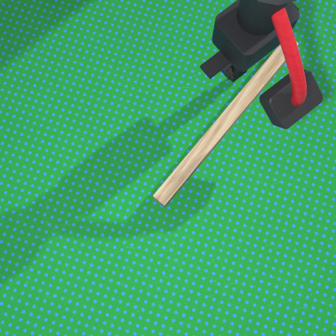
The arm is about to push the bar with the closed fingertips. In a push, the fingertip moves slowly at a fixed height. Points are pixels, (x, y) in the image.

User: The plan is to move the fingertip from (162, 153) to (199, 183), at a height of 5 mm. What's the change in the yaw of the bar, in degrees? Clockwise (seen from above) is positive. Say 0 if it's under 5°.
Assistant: -16
